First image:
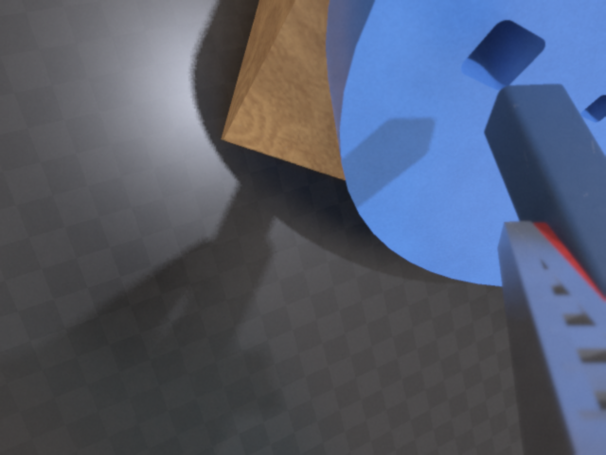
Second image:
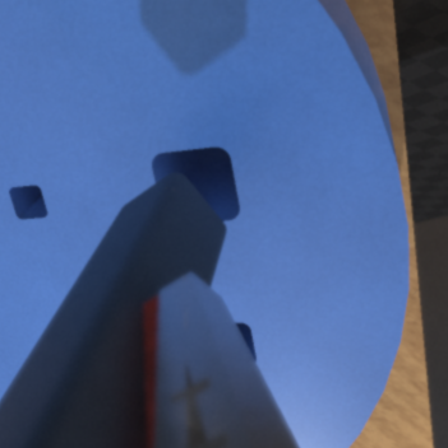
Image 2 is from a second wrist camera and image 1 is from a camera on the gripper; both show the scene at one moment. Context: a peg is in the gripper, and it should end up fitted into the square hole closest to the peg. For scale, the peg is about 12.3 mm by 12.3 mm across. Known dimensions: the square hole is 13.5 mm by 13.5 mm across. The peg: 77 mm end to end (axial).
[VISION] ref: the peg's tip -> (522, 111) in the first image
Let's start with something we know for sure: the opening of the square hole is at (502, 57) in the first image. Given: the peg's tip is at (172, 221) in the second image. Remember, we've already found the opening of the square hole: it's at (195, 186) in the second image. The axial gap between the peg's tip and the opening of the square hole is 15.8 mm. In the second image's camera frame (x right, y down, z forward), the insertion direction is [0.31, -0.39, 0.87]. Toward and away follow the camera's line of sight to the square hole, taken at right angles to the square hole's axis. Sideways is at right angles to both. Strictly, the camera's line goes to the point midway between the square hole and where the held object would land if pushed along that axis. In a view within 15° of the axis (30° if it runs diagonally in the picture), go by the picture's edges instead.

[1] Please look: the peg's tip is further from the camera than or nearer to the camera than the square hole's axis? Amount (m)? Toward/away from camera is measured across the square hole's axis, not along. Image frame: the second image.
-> Nearer, 0.001 m
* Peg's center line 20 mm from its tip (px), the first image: (560, 189)

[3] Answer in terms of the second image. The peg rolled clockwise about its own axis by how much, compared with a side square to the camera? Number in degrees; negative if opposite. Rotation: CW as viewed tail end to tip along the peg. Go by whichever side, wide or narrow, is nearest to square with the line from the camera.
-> 29
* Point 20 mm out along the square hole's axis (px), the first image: (536, 120)
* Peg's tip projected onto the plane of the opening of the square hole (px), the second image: (193, 178)

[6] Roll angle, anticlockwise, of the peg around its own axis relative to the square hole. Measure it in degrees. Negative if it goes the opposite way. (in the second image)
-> 28
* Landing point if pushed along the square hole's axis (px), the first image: (497, 62)

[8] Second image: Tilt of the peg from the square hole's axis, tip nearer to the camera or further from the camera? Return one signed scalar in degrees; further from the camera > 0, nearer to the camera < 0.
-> 1
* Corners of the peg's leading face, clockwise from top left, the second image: (115, 211), (178, 167), (232, 232), (167, 271)
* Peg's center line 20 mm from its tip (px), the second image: (138, 295)
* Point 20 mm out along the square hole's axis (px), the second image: (168, 244)

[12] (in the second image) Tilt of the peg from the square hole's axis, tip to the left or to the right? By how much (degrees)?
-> Left, 1 degree

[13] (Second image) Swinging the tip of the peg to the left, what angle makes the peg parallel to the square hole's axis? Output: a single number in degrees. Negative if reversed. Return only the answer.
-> -1
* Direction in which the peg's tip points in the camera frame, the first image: [-0.05, -0.79, 0.61]
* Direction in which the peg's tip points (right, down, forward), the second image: [0.30, -0.38, 0.87]

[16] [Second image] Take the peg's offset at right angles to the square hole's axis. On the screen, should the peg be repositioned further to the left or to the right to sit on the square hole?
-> It should be repositioned further to the right.

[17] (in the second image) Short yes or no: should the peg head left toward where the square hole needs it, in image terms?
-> No
